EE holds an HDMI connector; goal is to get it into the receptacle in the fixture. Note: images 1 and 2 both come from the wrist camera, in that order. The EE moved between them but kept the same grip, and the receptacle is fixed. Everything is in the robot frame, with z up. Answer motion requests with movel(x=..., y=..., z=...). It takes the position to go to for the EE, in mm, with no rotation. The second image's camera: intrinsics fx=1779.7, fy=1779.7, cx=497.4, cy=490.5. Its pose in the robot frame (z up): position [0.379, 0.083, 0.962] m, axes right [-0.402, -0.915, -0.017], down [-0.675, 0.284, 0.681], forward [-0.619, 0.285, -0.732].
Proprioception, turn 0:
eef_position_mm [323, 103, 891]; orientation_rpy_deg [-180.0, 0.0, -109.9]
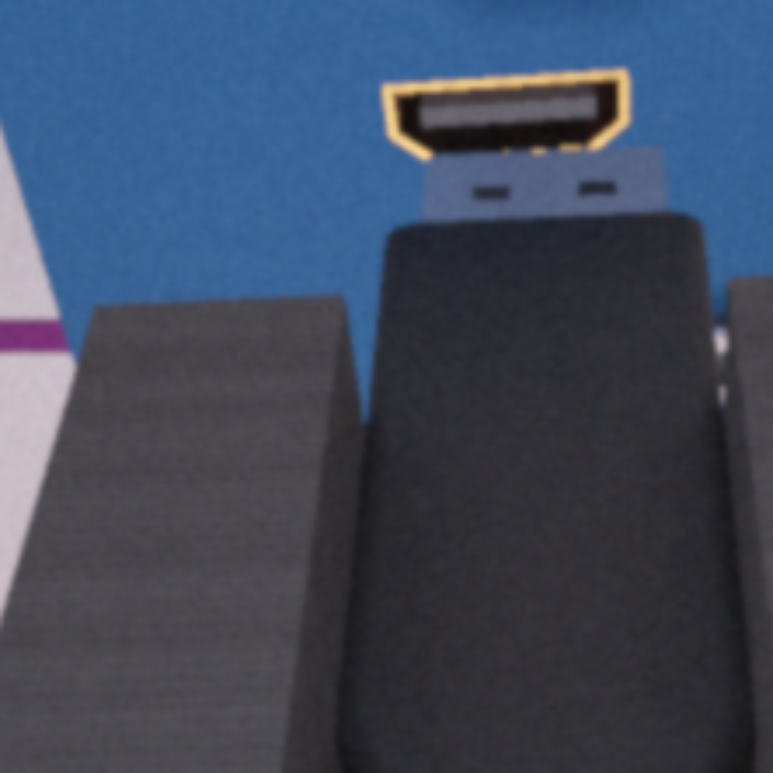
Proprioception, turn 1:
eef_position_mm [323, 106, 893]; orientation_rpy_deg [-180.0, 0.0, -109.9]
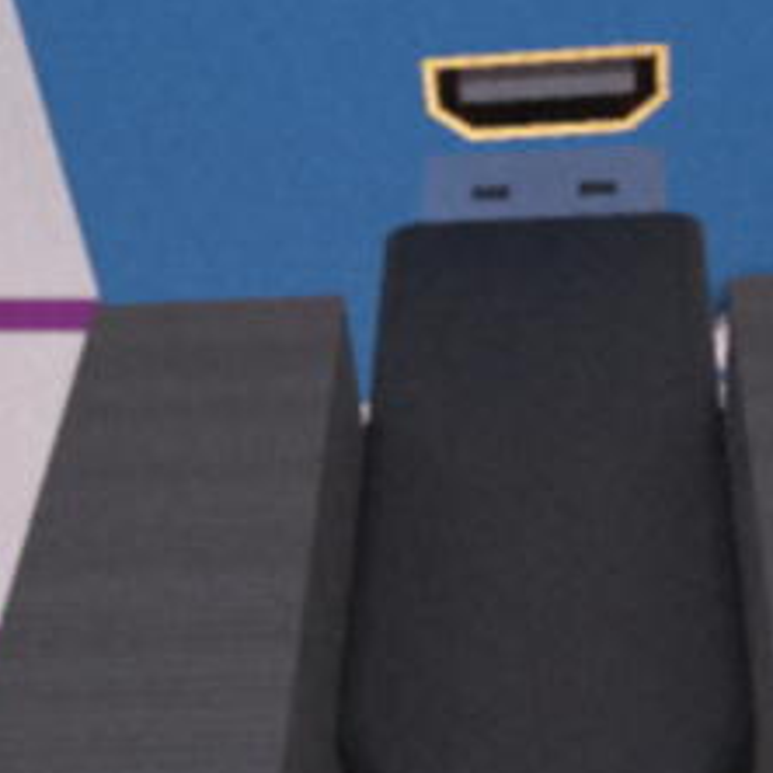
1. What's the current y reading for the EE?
106 mm
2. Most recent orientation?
[-180.0, 0.0, -109.9]
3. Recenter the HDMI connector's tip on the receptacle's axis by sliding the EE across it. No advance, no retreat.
movel(x=323, y=106, z=893)
